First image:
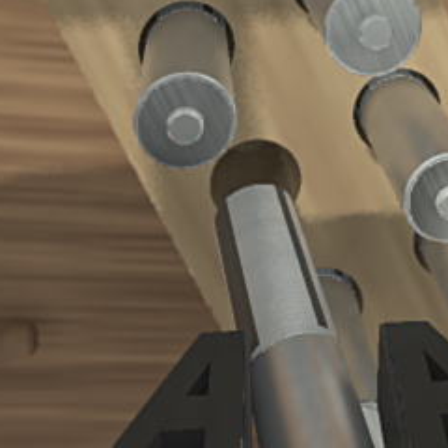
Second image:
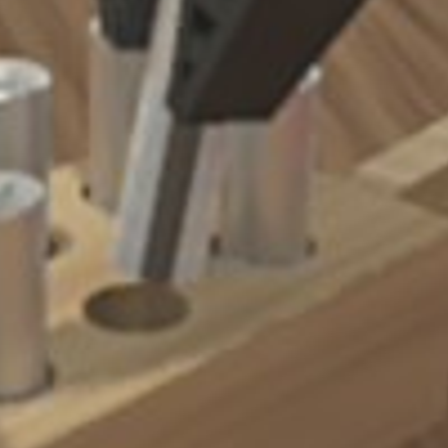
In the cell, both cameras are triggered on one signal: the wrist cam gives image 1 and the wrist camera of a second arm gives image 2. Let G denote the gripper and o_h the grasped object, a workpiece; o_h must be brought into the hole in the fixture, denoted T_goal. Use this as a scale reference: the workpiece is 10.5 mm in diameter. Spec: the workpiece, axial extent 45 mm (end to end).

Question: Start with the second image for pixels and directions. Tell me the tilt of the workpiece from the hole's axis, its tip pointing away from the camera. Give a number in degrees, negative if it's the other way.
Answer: -12
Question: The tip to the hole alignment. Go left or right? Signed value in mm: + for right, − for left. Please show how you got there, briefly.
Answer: Tip at [154, 272], hole at [136, 308]
Gap along the axis ≈ 4.6 mm
Pushed straight in, it lands at [153, 308]
Its miss has a component of 17.1 px right
Scale that way ≈ 8.82 px/mm
Offset = 17.1 / 8.82 = 1.9 mm
Answer: -1.9
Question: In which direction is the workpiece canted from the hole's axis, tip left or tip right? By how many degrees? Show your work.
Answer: Tip at [154, 272]
10 mm back along its center line: [171, 187]
If it were straight, that would be at [156, 192]
The difference has a component of 15.2 px right
At about 9.08 px/mm, that's 15.2 / 9.08 = 1.7 mm
Its rear end leans asin(1.7 / 10) = 10° that way, so its tip points left
Answer: 10 degrees left
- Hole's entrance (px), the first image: [255, 182]
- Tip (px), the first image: [253, 214]
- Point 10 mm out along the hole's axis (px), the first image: [262, 224]
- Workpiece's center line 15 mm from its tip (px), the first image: [280, 314]
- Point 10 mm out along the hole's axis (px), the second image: [137, 230]
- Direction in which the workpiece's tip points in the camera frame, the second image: [-0.12, 0.91, 0.40]
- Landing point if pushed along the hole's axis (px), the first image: [251, 195]
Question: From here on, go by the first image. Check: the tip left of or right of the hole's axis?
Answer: Left
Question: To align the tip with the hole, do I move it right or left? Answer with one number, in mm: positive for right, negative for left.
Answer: +0.9
